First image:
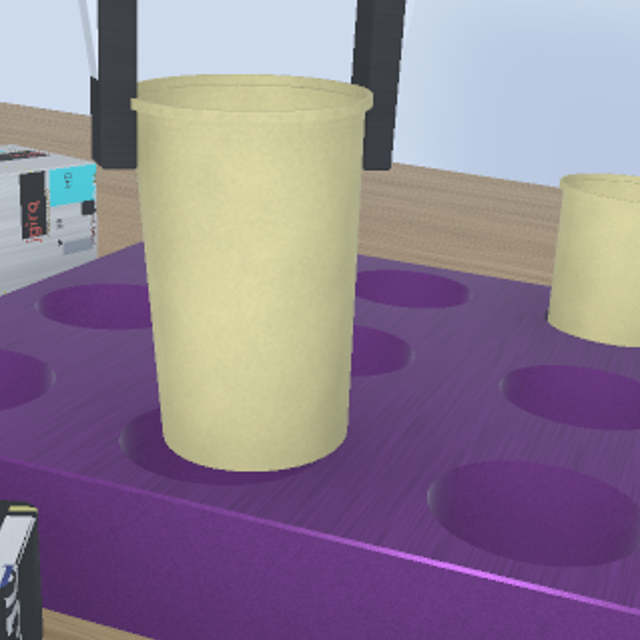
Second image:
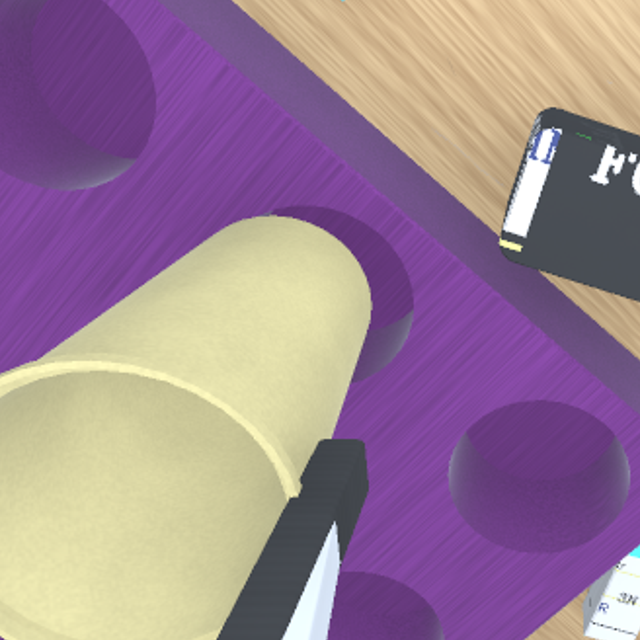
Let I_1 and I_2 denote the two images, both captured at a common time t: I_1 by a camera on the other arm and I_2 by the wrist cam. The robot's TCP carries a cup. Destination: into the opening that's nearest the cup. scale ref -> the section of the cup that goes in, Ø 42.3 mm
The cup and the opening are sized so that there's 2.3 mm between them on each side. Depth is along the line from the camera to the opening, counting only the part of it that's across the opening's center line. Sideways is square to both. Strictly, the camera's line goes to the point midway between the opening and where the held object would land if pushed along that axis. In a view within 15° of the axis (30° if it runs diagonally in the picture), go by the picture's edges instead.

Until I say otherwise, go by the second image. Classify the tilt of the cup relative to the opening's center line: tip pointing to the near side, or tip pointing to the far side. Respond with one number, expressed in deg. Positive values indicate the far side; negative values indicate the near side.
3.2
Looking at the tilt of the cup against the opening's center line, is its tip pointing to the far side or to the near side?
far side
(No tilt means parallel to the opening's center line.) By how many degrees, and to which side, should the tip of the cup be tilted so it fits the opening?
2.4° to the right
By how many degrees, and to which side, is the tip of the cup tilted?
2.4° to the left
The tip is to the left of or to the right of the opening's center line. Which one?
left
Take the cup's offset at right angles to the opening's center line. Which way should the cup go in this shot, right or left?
It should go right.
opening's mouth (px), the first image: (224, 438)
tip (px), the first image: (256, 428)
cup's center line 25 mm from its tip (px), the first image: (253, 327)
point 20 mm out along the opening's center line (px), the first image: (226, 357)
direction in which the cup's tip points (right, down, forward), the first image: [-0.03, 0.90, 0.43]
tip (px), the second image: (279, 302)
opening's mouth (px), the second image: (314, 300)
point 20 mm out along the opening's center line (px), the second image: (284, 339)
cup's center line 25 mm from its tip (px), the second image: (242, 352)
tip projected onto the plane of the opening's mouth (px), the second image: (282, 298)
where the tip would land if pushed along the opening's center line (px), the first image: (255, 436)
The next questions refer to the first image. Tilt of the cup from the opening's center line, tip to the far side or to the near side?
far side
